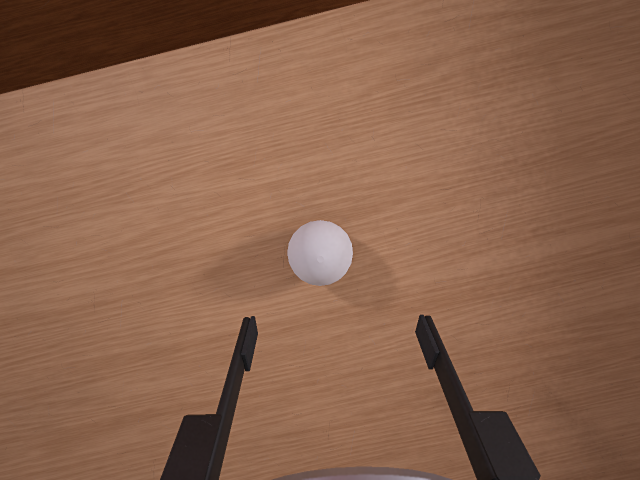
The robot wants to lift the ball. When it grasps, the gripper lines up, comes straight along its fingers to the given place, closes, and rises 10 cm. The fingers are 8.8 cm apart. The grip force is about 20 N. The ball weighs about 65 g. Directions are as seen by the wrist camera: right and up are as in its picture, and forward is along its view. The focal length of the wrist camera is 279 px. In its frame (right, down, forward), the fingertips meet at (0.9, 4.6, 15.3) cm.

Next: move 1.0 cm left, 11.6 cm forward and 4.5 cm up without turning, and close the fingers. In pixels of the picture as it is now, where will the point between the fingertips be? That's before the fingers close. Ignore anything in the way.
(319, 240)

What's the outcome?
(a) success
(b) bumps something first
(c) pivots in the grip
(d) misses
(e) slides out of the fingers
a
